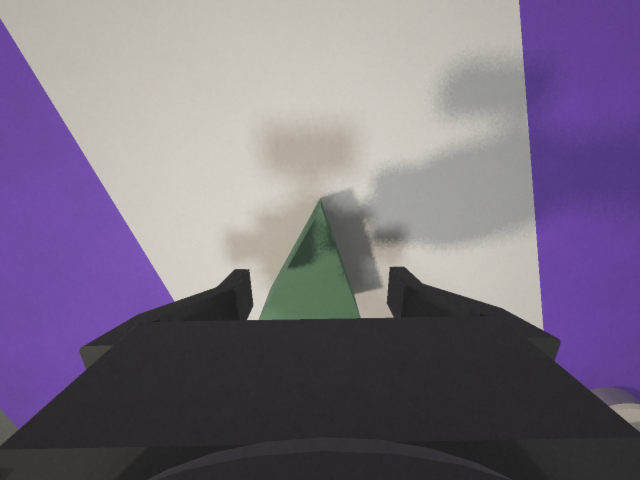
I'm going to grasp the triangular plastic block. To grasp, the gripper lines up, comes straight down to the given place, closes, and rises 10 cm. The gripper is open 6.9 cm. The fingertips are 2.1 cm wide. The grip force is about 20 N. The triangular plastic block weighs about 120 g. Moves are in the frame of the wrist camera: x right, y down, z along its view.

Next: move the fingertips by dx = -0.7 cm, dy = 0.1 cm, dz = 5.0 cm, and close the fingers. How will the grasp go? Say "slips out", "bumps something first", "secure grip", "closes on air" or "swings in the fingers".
secure grip
